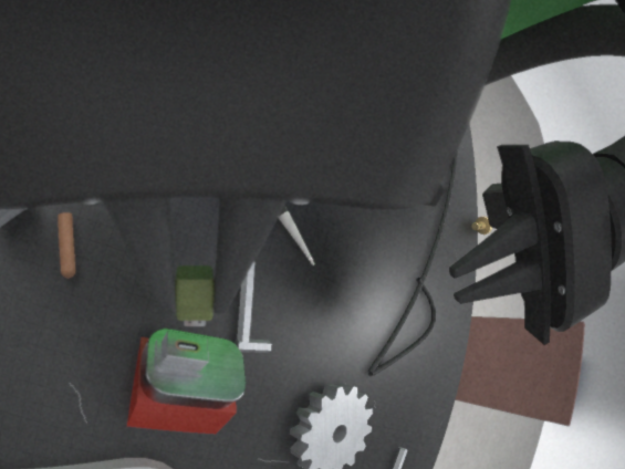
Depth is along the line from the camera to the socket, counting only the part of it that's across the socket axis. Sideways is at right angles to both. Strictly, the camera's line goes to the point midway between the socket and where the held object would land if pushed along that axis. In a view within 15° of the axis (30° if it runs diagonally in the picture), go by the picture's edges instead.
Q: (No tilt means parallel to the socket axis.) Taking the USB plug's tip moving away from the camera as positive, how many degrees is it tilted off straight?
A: 11°
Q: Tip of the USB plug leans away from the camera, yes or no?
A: Yes
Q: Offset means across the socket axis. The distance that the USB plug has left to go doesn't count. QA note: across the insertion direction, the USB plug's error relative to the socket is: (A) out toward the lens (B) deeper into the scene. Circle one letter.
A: B
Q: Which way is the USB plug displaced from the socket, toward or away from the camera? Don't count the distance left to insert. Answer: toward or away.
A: away
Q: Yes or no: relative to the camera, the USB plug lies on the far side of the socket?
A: Yes
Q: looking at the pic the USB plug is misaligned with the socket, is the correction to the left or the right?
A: to the right
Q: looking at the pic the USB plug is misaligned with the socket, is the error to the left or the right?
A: to the left
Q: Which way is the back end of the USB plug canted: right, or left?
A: It's canted left.
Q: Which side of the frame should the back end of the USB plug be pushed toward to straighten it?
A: Right
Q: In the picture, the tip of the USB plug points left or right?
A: right
